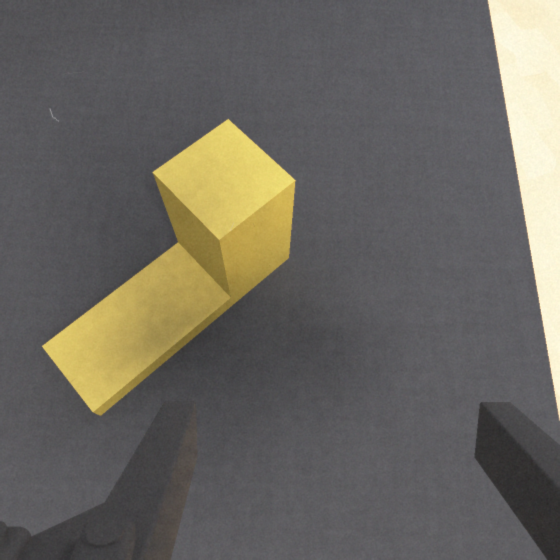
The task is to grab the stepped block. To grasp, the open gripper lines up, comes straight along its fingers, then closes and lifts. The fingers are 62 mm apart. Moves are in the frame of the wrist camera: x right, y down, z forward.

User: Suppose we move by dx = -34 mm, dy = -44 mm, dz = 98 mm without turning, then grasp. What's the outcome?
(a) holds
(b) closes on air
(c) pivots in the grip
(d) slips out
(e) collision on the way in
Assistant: d

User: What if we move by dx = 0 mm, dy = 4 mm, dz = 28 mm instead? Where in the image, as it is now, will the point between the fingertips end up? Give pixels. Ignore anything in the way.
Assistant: (325, 412)

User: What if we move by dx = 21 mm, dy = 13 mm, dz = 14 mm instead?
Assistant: (416, 464)

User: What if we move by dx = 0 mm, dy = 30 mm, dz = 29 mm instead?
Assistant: (325, 508)

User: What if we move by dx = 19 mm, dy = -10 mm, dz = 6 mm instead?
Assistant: (417, 381)
